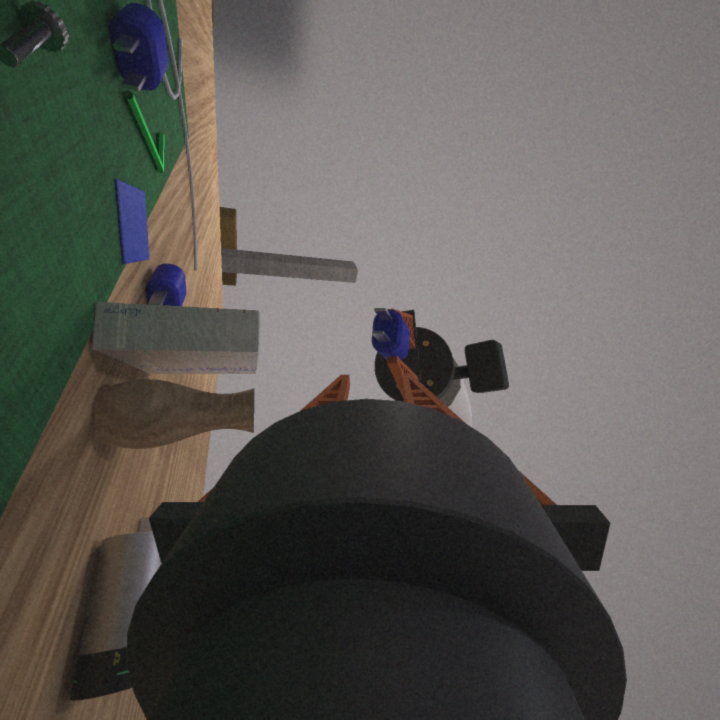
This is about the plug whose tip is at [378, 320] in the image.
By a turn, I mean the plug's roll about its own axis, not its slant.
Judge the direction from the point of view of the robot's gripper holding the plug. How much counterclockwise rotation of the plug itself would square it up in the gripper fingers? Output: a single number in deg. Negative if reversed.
-9

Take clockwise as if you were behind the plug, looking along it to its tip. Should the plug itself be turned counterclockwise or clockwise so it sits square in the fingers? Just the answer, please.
clockwise
